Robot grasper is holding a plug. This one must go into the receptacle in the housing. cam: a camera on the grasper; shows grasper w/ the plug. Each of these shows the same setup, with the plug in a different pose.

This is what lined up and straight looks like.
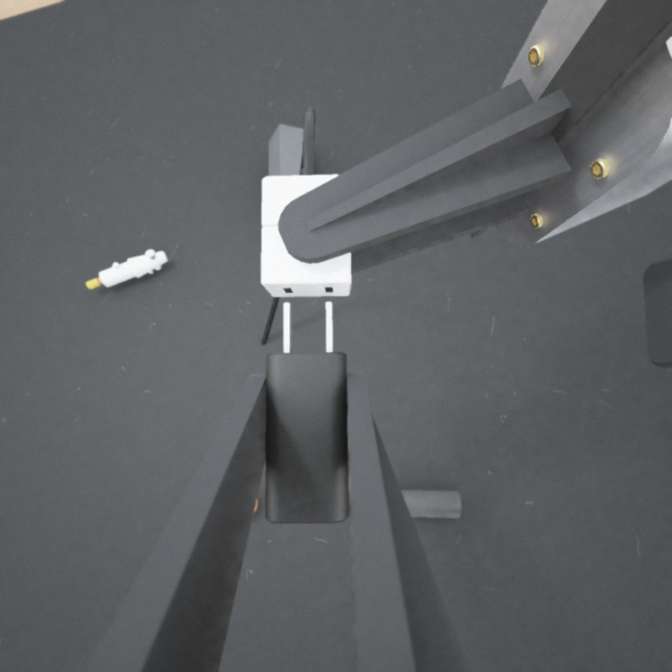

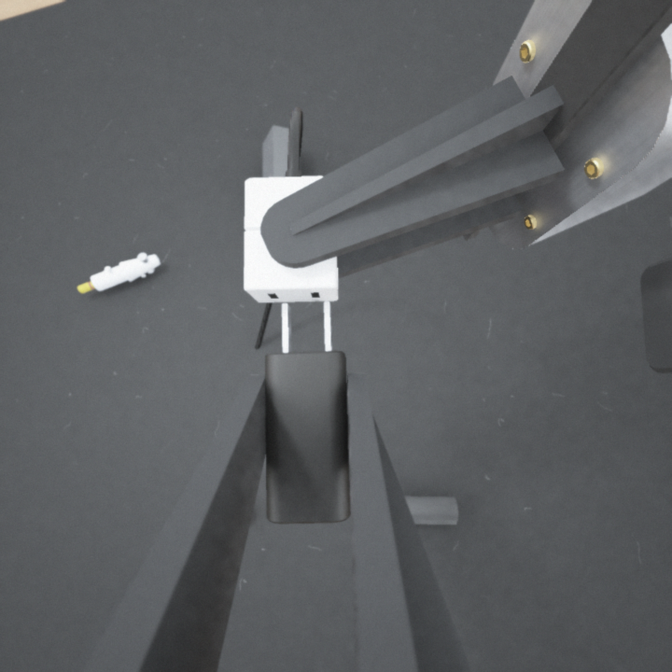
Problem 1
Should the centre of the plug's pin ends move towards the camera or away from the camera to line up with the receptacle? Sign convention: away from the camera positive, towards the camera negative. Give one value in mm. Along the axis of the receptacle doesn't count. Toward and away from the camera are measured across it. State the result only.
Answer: -3.8

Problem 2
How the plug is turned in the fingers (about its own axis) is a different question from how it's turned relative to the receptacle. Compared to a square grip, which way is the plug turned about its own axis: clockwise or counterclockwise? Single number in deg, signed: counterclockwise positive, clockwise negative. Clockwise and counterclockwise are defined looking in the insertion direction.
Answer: 2

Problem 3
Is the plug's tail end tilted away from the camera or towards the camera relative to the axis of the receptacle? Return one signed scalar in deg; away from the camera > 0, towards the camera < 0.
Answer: -1

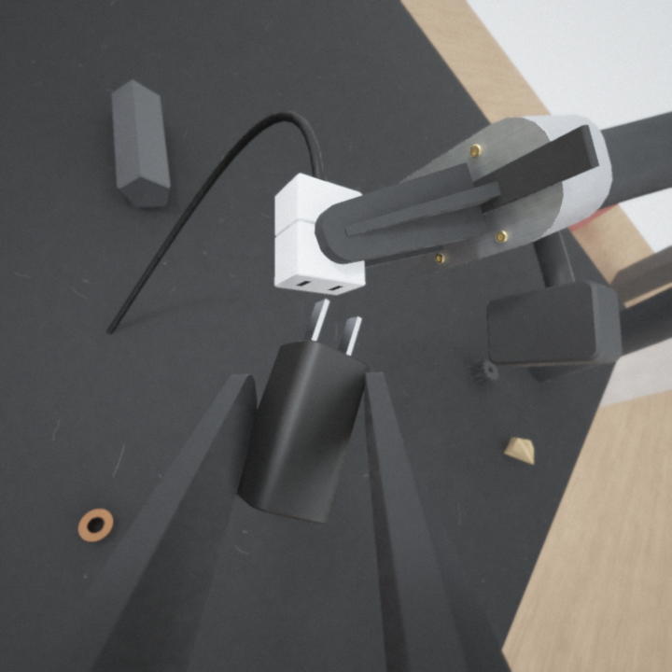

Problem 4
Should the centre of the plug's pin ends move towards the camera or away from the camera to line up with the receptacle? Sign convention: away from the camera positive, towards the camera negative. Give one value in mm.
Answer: 6.3

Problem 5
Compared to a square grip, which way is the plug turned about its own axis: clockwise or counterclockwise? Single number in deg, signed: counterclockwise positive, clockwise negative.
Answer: -34

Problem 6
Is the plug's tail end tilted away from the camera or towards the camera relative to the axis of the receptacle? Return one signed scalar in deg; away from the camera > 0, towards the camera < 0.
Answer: -10

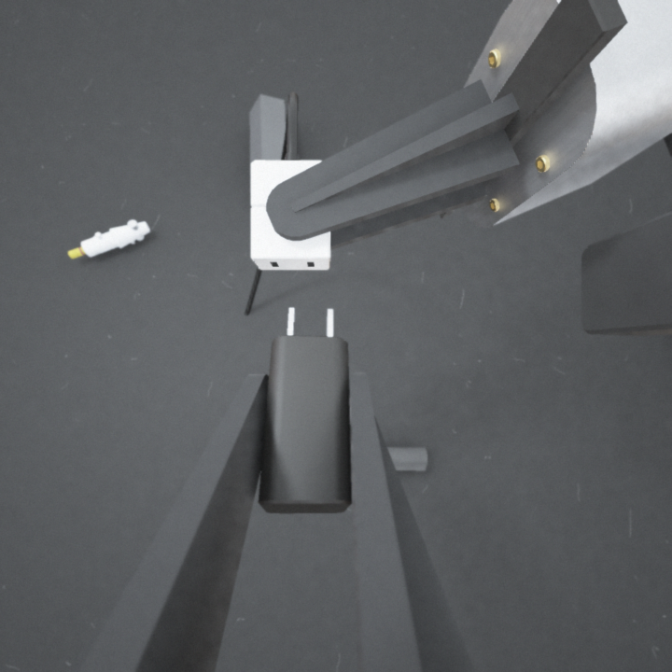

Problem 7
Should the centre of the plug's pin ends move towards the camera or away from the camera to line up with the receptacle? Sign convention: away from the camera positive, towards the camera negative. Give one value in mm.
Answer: 5.5

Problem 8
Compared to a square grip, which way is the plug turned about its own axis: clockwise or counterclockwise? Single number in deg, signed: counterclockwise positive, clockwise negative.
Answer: -6

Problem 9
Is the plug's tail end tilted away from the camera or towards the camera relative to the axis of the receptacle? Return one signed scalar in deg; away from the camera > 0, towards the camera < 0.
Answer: -27

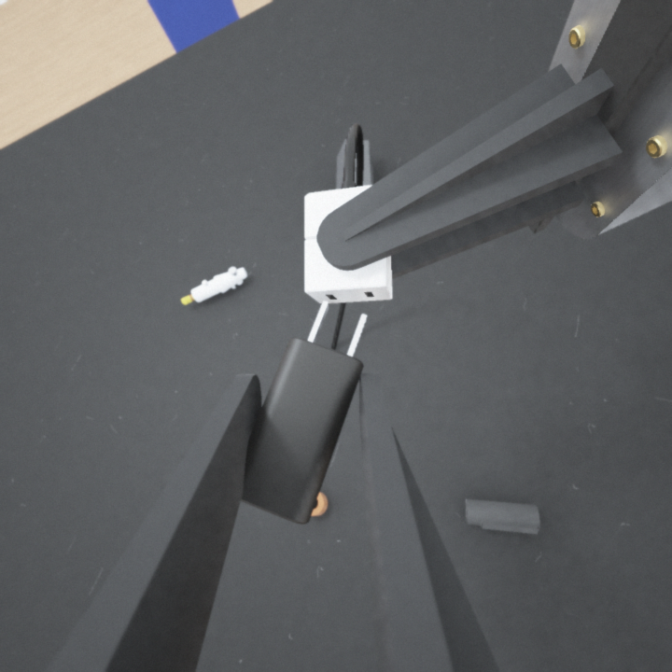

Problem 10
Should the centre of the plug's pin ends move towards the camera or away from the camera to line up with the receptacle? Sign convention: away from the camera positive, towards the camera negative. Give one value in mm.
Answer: 3.2

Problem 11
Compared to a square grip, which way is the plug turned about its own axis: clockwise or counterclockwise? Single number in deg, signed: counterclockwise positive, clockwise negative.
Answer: -1

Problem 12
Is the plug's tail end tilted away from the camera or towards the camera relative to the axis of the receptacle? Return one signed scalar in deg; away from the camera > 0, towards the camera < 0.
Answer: -8

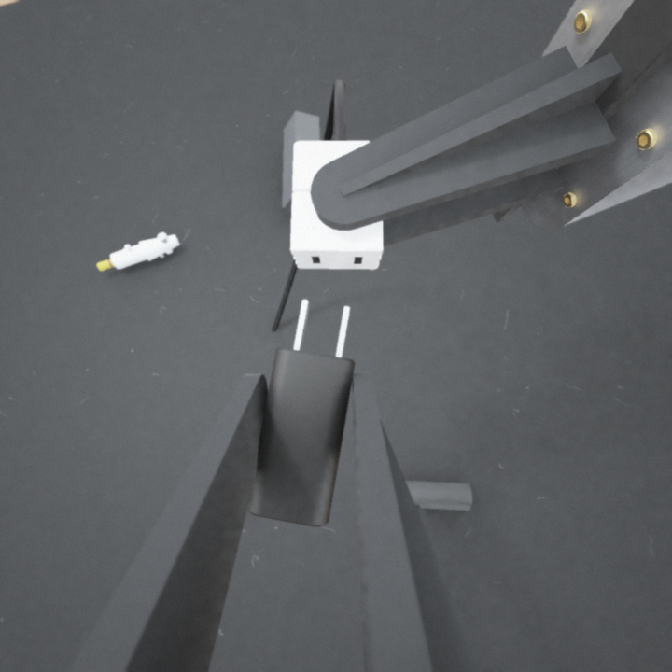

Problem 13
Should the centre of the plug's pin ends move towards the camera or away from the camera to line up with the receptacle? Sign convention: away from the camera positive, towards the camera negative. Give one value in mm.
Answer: -4.1

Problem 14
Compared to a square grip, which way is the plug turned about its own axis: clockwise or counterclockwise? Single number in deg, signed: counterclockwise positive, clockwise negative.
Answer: 0

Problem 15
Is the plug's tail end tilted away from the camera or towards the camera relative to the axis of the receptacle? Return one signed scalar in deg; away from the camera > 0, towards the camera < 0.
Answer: 1

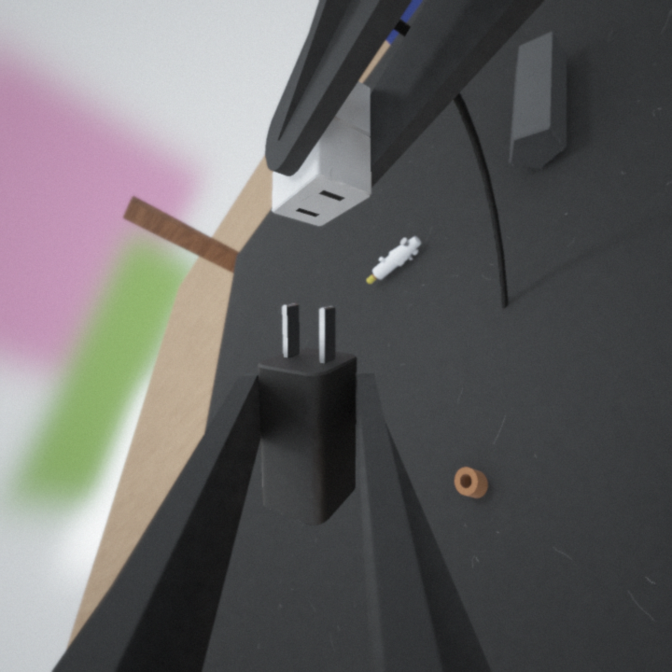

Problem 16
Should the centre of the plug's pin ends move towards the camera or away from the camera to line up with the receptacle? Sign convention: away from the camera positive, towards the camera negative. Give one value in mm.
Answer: -4.4

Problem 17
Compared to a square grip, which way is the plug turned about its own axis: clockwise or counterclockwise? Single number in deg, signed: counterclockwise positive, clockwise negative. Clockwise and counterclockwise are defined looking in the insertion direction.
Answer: 29

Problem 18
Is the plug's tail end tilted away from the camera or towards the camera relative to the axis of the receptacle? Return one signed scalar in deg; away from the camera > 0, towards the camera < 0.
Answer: 18
